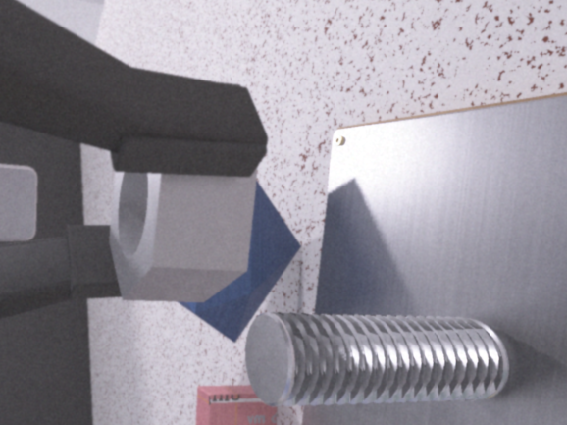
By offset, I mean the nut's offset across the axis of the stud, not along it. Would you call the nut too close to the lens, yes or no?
Yes
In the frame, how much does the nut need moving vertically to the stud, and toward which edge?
35.4 mm, toward the bottom edge
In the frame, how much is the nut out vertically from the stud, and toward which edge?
35.4 mm, toward the top edge
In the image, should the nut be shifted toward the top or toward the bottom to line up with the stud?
Toward the bottom
